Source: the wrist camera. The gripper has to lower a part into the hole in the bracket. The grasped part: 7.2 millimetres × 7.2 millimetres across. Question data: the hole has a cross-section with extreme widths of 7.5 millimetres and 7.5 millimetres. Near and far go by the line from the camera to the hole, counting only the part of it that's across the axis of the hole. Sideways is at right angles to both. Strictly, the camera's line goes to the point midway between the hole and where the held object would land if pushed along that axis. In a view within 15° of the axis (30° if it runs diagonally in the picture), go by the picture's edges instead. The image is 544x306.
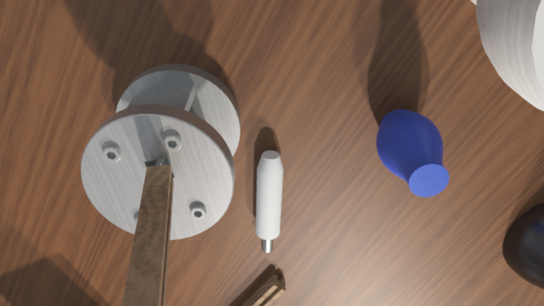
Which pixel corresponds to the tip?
(160, 175)

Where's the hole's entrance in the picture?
(159, 169)

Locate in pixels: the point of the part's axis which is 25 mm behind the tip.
(154, 225)

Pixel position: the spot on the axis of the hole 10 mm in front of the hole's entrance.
(152, 188)

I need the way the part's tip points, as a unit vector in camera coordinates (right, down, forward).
[-0.15, -0.48, 0.87]

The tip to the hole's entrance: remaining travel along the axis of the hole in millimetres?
2 mm

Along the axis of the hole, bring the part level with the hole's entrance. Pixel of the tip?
(162, 171)

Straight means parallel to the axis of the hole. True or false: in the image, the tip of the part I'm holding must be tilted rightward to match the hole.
True

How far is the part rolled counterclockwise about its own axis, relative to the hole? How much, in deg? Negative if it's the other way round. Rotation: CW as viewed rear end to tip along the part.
-10

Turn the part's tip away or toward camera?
toward

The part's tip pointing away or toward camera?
away

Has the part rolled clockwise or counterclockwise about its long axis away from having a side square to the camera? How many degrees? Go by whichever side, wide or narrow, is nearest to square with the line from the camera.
14 degrees counterclockwise
